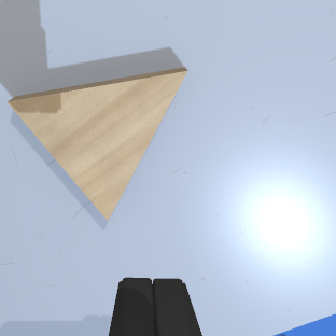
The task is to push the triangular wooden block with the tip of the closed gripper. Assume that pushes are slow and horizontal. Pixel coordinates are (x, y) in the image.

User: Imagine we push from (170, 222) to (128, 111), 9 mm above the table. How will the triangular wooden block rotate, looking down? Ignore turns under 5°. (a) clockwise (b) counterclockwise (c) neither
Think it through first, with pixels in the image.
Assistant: In the image, it goes mostly up.
The center of mass is at (101, 132).
The push's line passes right of the center of mass.
Pushing up, right of the center of mass, turns it counterclockwise.
Answer: b
